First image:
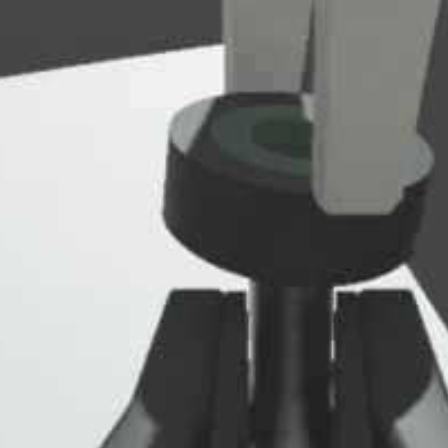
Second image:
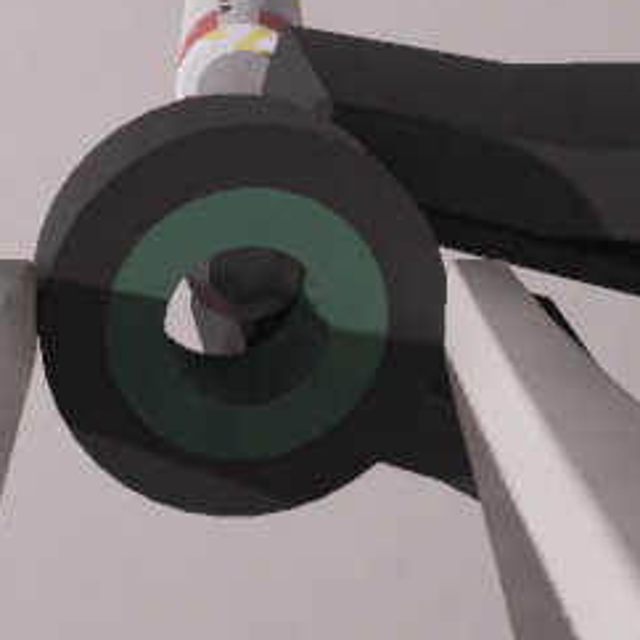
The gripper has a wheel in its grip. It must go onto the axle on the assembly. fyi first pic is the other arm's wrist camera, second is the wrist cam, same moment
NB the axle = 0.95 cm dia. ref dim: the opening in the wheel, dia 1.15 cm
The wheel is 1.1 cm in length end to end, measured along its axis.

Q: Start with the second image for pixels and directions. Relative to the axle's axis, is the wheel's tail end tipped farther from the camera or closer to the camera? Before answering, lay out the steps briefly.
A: Leading end at x=224, y=280
10 mm back along its center line: x=246, y=323
If it were straight, that would be at x=223, y=335
The difference has a component of 10.4 px closer to the camera
At about 13.37 px/mm, that's 10.4 / 13.37 = 0.8 mm
Its tail end leans asin(0.8 / 10) = 5° that way, so its leading end points farther from the camera
Answer: Closer
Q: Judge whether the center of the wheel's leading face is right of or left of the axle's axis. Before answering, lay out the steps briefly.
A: Leading end at x=224, y=280, axle at x=244, y=272
Gap along the axis ≈ 2.5 mm
Pushed straight on, it lands at x=224, y=268
Its miss has a component of 20.6 px left
Scale that way ≈ 13.35 px/mm
Offset = 20.6 / 13.35 = 1.5 mm
Answer: Left
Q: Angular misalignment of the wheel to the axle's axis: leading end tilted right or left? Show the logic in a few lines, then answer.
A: Leading end at x=224, y=280
10 mm back along its center line: x=246, y=323
If it were straight, that would be at x=223, y=335
The difference has a component of 23.4 px right
At about 14.56 px/mm, that's 23.4 / 14.56 = 1.6 mm
Its tail end leans asin(1.6 / 10) = 9° that way, so its leading end points left
Answer: Left
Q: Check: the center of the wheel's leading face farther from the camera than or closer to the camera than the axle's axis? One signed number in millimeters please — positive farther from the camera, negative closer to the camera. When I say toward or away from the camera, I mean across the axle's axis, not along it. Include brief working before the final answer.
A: The second image: leading end at x=224, y=280, axle at x=244, y=272
The first image: leading end at x=289, y=227, axle at x=291, y=253
Let g be the gap along the axis, d the offset away from the second image's camera, and s the offset to the right in the second image
s ≈ -1.5 mm
In the second image it looks 0.6 mm out along the axis: 0.37 g + 0.93 d + 0.01 s = 0.6
In the first image it looks 2.9 mm out along the axis: 0.94 g - 0.1 d - 0.32 s = 2.9
Solving: g = 2.5 mm, d = -0.3 mm
Answer: -0.3
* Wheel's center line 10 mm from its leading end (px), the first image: x=300, y=144
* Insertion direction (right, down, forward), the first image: [0.00, 0.94, 0.35]
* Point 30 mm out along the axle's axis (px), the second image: x=246, y=455
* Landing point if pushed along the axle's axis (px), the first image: x=289, y=249
